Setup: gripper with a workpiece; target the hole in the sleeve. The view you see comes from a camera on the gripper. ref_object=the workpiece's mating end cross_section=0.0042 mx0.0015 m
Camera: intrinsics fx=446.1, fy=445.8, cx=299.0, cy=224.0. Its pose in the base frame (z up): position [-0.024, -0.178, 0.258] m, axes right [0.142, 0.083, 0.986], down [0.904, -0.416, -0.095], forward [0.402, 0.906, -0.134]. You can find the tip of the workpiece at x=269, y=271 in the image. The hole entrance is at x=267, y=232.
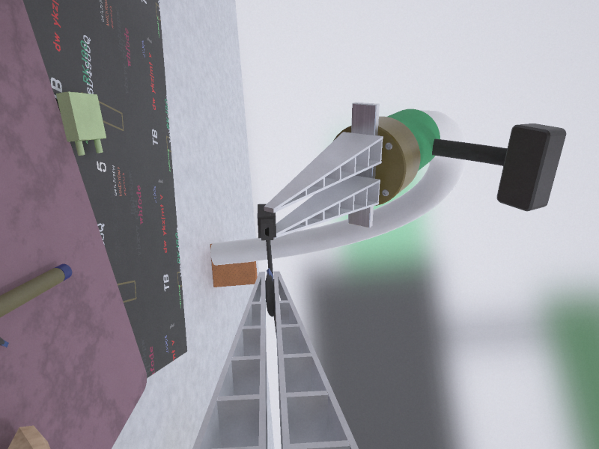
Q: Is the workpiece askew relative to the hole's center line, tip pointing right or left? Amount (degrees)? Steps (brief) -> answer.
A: Tip at x=269, y=271
30 mm back along its center line: x=270, y=310
If it were straight, that would be at x=270, y=310
The difference has a component of 0.0 px right
At about 2.61 px/mm, that's 0.0 / 2.61 = 0.0 mm
Its rear end leans asin(0.0 / 30) = 0° that way
=> 0°
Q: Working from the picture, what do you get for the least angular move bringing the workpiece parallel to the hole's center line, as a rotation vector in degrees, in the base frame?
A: [0, 0, 0]
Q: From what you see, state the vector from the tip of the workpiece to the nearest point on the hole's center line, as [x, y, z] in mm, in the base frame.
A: [-7.9, 0.1, 0.5]
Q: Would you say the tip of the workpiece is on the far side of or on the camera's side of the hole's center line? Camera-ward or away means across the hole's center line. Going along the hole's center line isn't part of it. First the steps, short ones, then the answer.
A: Tip at x=269, y=271, hole at x=267, y=232
Gap along the axis ≈ 25.8 mm
Pushed straight in, it lands at x=268, y=246
Its miss has a component of 14.4 px away from the camera
Scale that way ≈ 1.83 px/mm
Offset = 14.4 / 1.83 = 7.9 mm
=> Far side
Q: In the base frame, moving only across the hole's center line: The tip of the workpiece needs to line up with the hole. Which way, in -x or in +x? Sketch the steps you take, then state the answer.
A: Move right ≈ -0.6 mm, along [0.15, 0.16, 0.98]
Move away from the camera ≈ -7.9 mm, along [0.99, -0.02, -0.14]
x: -0.6 × 0.15 + -7.9 × 0.99 = -7.9 mm
=> -x
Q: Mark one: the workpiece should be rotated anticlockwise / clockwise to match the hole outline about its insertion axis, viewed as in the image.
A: clockwise
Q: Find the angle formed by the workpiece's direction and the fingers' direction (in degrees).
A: 0°
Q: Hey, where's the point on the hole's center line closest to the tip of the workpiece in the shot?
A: x=267, y=256
